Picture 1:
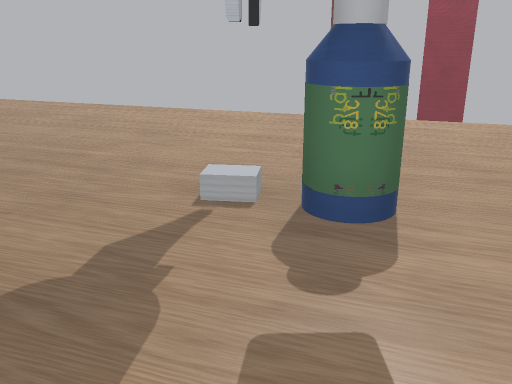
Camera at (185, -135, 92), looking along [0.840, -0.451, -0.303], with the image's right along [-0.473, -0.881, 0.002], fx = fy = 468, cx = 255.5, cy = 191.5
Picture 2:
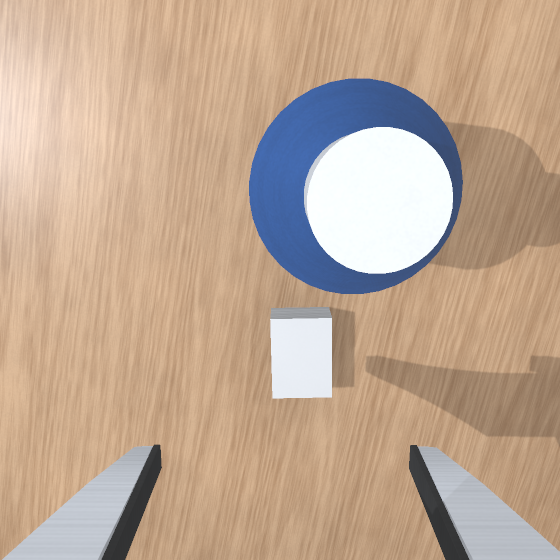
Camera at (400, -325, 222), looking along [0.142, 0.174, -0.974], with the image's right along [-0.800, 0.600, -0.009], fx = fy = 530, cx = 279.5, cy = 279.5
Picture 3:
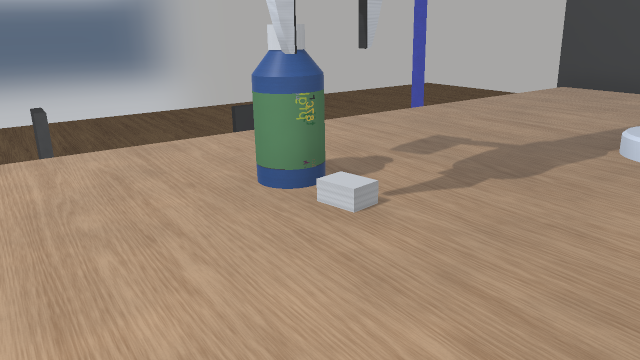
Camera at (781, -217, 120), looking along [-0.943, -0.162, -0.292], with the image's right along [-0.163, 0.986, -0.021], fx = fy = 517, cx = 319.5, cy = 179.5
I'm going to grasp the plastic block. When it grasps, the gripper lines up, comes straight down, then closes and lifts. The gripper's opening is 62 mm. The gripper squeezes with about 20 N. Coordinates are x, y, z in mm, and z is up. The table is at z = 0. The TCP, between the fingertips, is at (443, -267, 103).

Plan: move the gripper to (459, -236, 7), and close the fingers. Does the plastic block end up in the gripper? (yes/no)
no
